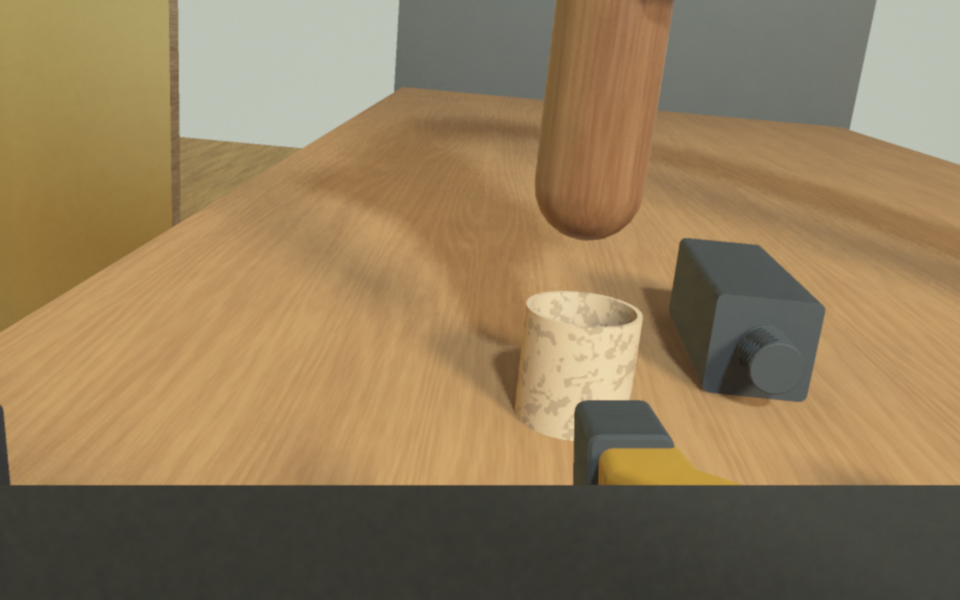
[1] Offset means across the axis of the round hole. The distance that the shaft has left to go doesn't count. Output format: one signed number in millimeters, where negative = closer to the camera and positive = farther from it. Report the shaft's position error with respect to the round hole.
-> -3
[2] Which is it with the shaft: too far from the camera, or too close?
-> Too close to the camera, 3 mm.
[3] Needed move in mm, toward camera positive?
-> -3 mm
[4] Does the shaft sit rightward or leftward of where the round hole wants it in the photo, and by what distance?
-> Leftward, 3 mm
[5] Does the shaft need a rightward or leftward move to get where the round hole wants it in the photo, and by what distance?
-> Rightward, 3 mm
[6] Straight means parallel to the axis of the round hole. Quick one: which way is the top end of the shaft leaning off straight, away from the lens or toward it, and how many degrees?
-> Toward the lens, 2°
